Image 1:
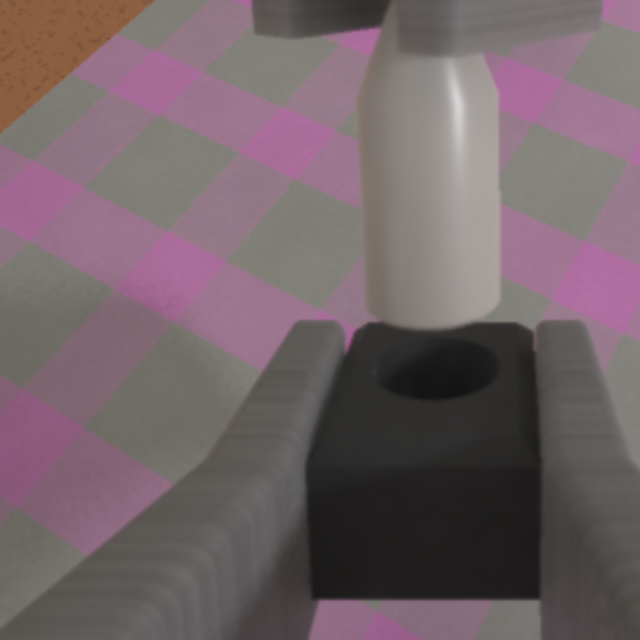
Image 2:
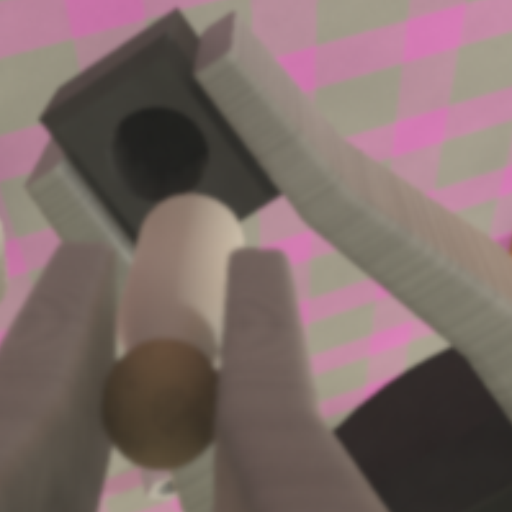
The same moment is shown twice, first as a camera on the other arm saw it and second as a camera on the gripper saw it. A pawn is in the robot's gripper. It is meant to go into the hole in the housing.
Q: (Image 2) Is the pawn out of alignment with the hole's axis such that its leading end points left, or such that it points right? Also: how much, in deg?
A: 0°

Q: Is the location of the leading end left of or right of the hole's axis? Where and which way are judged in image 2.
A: Right

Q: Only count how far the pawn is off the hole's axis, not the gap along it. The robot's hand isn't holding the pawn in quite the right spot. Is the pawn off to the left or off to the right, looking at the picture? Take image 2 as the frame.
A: It's off to the right.

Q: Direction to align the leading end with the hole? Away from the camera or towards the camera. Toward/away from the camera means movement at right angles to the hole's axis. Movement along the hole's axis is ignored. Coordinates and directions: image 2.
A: Towards

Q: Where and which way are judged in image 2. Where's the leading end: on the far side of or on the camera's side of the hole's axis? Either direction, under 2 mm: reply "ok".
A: Far side
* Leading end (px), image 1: (432, 302)
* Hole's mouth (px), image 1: (437, 367)
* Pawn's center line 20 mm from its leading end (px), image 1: (427, 93)
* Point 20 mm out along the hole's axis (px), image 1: (434, 186)
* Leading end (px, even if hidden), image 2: (191, 240)
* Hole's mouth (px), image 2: (157, 155)
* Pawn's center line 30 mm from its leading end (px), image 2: (167, 381)
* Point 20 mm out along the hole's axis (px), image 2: (139, 219)
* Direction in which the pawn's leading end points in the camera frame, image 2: [0.03, -0.23, 0.97]
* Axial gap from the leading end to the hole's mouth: 11 mm
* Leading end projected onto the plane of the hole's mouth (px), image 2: (198, 203)
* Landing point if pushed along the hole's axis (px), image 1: (434, 410)
